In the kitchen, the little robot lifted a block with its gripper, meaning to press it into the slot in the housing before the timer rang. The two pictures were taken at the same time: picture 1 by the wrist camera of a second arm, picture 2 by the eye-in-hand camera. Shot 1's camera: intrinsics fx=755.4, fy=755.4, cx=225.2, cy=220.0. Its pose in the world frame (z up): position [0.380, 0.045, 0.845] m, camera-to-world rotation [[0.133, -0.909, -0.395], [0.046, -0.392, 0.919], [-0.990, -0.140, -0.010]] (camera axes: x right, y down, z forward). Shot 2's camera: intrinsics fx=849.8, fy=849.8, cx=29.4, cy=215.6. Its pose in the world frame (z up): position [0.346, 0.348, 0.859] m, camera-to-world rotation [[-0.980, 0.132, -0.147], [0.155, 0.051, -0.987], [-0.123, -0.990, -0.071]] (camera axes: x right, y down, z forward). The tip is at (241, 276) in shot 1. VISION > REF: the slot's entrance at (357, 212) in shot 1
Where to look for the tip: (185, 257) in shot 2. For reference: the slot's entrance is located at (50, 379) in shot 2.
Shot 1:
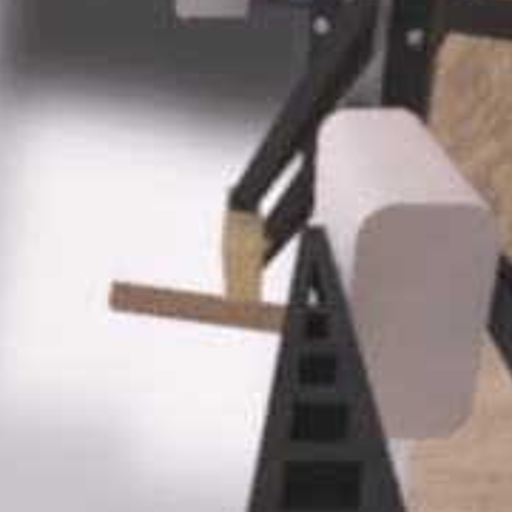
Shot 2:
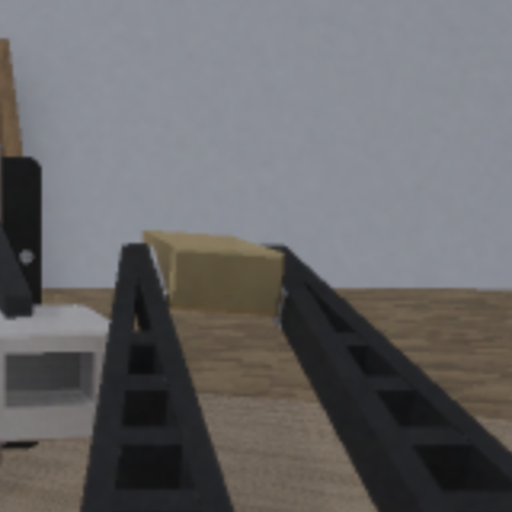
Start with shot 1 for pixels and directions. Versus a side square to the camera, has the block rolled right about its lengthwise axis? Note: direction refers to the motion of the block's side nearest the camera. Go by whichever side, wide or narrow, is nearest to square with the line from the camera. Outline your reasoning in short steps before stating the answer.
Across its tip, its midline runs from (224, 276) to (258, 275)
Square to the camera, that would run from (224, 275) to (258, 277)
So it's rolled about 6° left
Final answer: No
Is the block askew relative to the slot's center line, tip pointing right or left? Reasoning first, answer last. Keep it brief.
Tip at (241, 276)
20 mm back along its center line: (244, 230)
If it were straight, that would be at (239, 238)
The difference has a component of 6.1 px right
At about 3.85 px/mm, that's 6.1 / 3.85 = 1.6 mm
Its rear end leans asin(1.6 / 20) = 5° that way, so its tip points left
Final answer: Left
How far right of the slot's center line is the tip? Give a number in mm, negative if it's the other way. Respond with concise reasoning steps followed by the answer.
Tip at (241, 276), slot at (357, 212)
Gap along the axis ≈ 12.8 mm
Pushed straight in, it lands at (242, 304)
Its miss has a component of 130.0 px left
Scale that way ≈ 4.69 px/mm
Offset = 130.0 / 4.69 = 27.7 mm
Final answer: -27.7
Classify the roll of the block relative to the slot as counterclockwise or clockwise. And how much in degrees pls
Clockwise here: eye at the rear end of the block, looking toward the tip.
Clockwise, 4 degrees
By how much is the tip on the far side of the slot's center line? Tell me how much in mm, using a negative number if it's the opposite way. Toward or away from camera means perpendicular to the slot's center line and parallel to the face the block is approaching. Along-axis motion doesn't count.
17.0
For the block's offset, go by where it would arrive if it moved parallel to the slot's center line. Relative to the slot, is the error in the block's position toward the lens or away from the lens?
Away from the lens
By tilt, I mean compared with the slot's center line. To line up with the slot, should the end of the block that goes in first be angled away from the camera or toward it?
toward
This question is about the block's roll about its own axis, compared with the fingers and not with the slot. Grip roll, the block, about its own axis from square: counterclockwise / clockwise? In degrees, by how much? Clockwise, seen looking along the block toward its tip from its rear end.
Clockwise, 4 degrees
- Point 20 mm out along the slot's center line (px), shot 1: (343, 176)
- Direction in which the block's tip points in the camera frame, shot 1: [-0.06, 0.52, -0.85]
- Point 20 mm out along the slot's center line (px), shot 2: (68, 403)
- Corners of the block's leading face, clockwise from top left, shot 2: (145, 232), (228, 238), (224, 282), (142, 276)
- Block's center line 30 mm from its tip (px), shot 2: (225, 280)
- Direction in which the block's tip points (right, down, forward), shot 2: [-0.01, -0.06, 1.00]
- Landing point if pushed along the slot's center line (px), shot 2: (164, 254)
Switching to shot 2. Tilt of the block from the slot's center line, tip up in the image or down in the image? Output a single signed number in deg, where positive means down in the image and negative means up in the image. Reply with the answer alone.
-3
